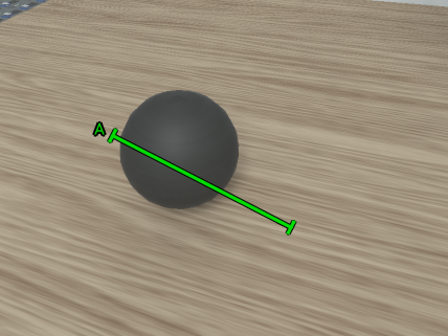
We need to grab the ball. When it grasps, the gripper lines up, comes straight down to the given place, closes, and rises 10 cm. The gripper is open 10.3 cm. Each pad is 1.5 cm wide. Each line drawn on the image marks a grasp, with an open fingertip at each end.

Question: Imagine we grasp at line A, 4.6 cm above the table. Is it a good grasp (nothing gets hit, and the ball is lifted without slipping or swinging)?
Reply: No.
